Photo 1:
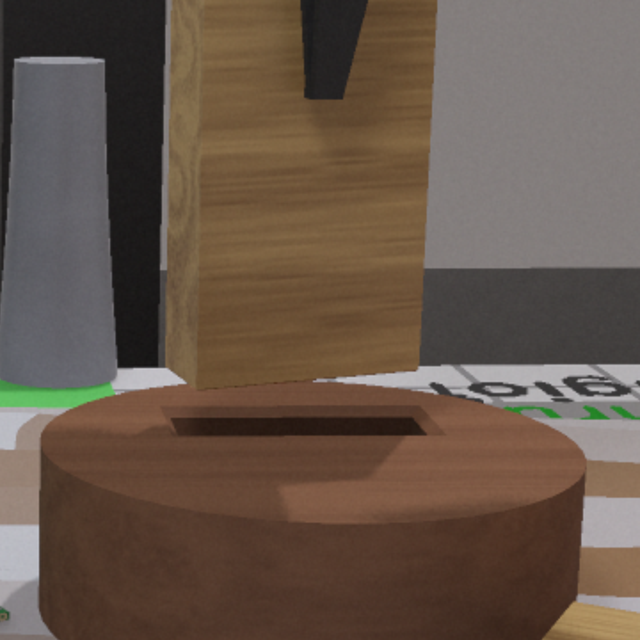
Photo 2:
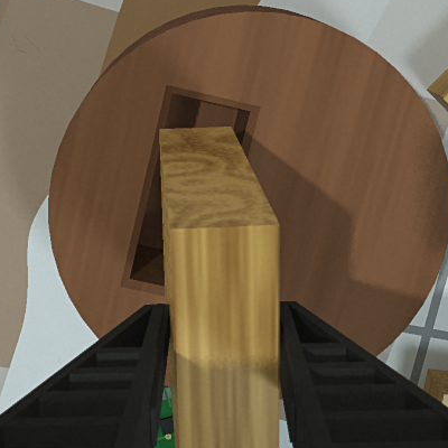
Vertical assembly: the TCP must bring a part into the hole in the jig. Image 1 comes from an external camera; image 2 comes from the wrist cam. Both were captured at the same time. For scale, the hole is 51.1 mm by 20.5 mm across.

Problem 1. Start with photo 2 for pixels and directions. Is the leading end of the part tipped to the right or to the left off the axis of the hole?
left

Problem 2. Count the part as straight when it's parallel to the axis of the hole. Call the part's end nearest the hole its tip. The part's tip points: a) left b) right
a

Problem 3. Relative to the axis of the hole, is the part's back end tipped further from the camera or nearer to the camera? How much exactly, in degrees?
further, 1°

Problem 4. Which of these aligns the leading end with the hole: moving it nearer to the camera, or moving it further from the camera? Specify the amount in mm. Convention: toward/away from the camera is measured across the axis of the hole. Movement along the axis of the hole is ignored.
nearer, 3 mm

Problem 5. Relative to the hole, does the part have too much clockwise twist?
No.

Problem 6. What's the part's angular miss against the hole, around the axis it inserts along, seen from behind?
15 degrees counterclockwise

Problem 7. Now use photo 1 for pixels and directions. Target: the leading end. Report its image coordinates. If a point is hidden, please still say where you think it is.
[291, 369]

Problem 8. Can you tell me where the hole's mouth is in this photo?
[299, 420]

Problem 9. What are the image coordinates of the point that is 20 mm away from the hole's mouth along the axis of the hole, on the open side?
[303, 324]

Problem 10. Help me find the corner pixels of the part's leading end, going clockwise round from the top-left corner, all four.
[165, 368], [380, 349], [418, 371], [196, 391]

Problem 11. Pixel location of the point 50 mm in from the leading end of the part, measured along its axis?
[299, 124]

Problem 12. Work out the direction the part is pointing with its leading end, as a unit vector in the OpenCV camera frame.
[0.00, 0.96, 0.27]

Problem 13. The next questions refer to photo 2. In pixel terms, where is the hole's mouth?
[188, 198]

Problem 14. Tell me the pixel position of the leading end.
[197, 222]

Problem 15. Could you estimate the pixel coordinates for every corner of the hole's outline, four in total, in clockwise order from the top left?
[172, 94], [251, 112], [204, 297], [129, 281]

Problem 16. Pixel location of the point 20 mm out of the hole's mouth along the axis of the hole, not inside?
[189, 220]

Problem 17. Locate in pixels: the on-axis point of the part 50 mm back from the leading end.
[213, 300]

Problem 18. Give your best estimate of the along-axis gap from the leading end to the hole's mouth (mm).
11 mm

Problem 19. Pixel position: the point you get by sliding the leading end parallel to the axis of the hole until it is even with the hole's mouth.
[196, 210]

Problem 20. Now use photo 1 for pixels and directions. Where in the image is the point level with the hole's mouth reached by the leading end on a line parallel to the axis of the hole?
[289, 423]
